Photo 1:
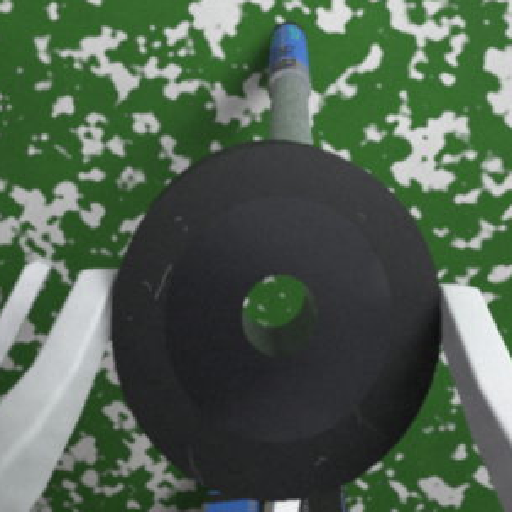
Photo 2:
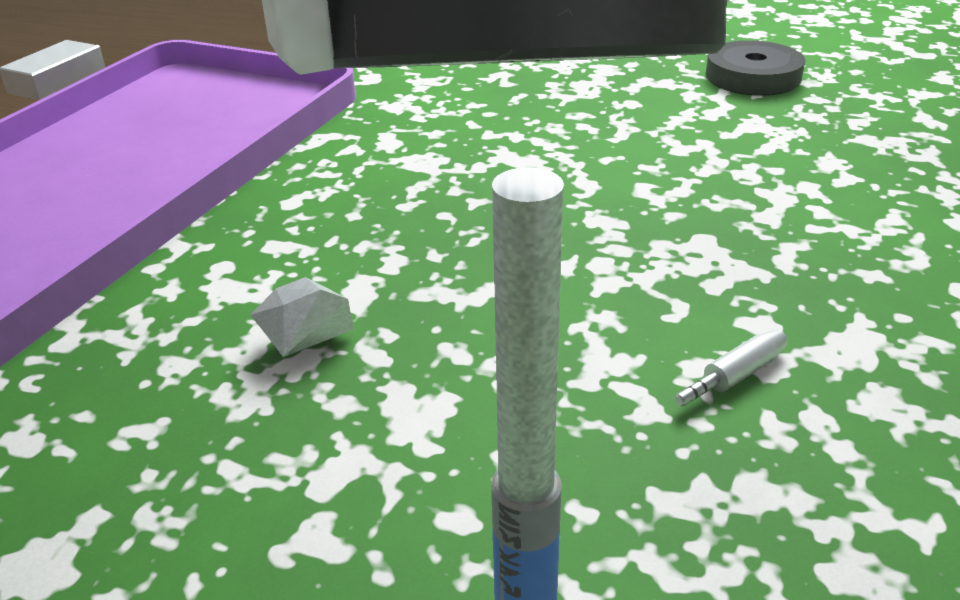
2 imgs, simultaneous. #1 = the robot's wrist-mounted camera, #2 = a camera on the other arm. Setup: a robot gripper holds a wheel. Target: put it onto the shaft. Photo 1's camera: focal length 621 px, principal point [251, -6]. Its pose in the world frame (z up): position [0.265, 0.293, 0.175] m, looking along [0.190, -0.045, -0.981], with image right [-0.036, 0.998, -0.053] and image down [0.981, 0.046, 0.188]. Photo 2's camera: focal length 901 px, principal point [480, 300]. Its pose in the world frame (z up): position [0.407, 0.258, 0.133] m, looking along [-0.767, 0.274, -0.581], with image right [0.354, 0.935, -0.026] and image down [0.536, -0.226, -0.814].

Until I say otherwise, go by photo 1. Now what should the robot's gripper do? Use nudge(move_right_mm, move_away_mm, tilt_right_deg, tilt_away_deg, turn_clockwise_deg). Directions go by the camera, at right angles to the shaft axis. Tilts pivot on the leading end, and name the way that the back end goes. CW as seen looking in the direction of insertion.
nudge(2.8, -4.6, -7, 20, 0)
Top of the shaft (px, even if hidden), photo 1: [291, 197]
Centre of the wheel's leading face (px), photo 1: [271, 291]
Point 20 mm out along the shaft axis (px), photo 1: [292, 273]
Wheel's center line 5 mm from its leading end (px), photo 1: [275, 302]
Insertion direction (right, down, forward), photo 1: [0.05, -0.19, 0.98]
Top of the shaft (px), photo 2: [527, 184]
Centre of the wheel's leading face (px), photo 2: [522, 61]
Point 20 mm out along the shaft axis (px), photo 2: [528, 21]
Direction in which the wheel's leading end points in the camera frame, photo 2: [0.04, 0.97, 0.25]
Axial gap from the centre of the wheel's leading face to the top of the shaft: 17.6 mm
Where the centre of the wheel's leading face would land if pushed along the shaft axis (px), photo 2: [522, 206]
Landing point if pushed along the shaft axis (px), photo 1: [273, 222]
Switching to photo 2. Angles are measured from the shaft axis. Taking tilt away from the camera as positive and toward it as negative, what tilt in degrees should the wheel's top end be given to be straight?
-21°
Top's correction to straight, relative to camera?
21° toward the camera.
